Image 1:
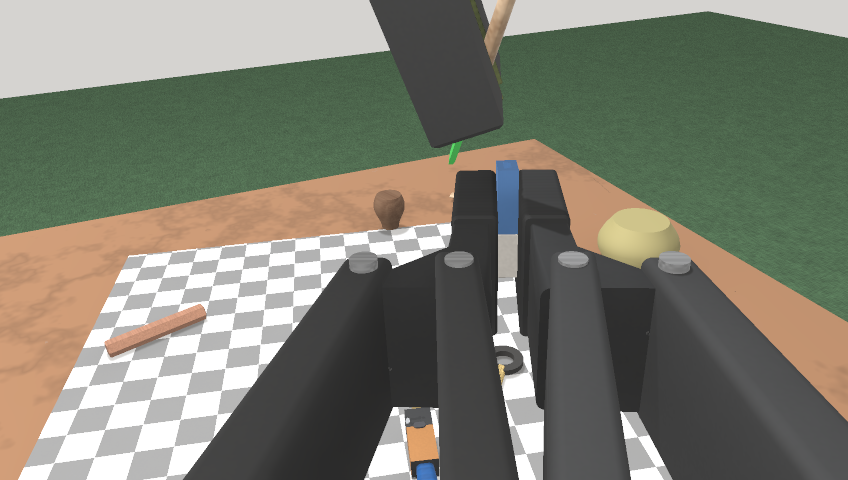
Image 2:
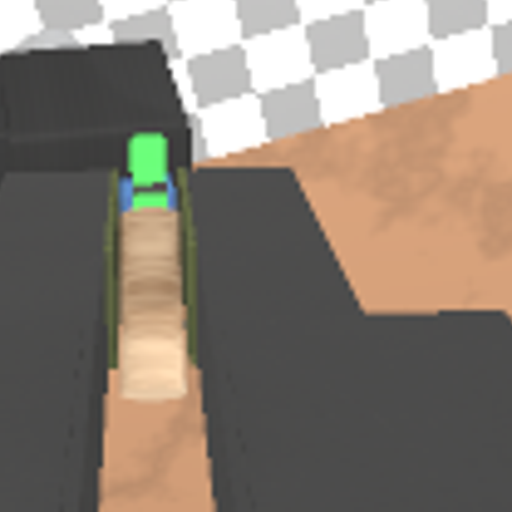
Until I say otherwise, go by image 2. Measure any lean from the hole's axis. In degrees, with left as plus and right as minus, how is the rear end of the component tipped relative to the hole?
+16°
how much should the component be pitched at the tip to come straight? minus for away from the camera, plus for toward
-15°
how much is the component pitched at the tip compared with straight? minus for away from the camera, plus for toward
+15°
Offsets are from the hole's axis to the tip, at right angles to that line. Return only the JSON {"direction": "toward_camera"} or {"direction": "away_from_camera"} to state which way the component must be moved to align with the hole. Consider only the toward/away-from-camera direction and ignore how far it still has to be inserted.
{"direction": "away_from_camera"}
